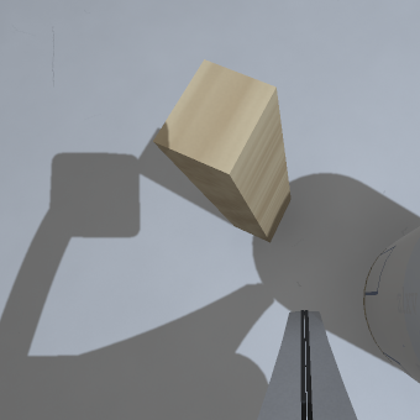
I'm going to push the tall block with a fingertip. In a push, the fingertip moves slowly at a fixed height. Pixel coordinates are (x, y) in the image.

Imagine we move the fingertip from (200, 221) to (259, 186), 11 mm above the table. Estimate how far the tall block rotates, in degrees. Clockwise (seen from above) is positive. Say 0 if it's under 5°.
15
